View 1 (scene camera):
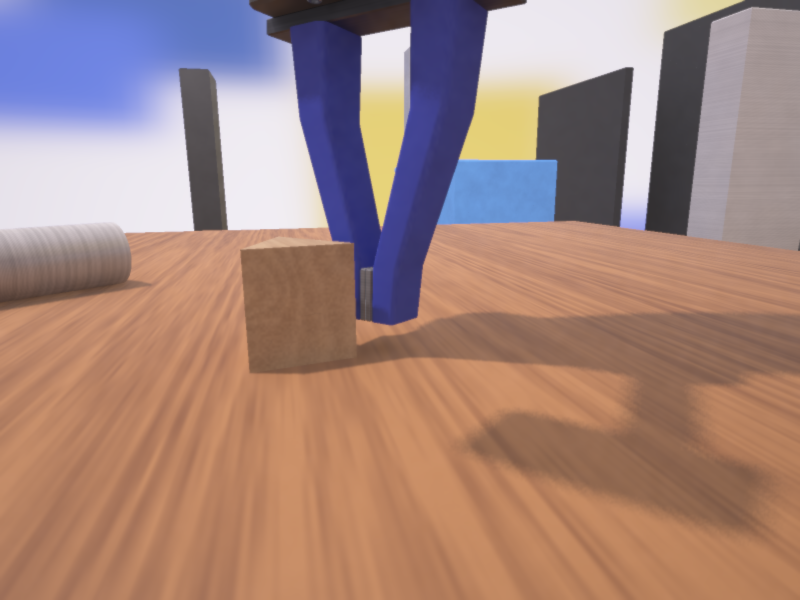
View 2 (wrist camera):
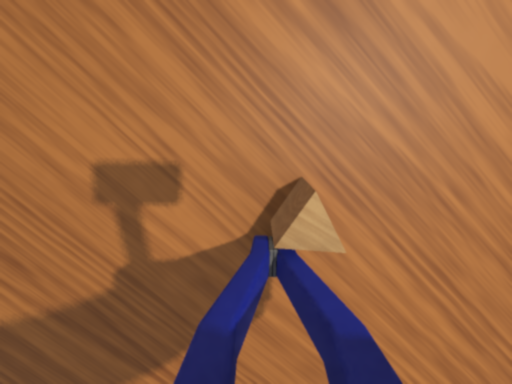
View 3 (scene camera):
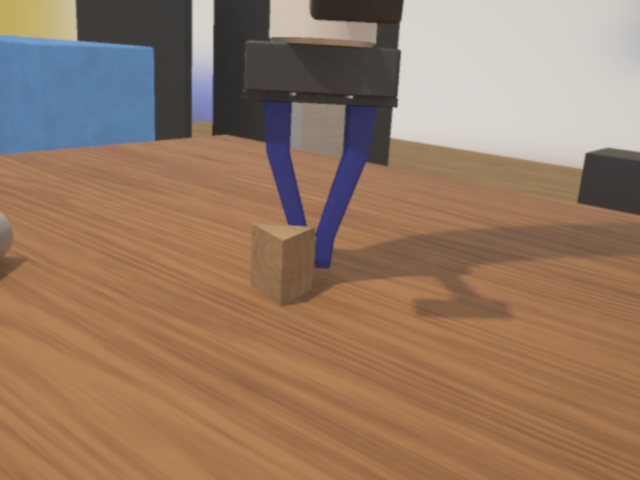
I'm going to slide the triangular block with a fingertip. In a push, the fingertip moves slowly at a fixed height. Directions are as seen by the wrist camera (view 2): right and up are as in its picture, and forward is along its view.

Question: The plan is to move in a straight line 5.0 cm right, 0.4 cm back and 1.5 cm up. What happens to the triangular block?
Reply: It slides, and turns counterclockwise by about 20° (seen from above).
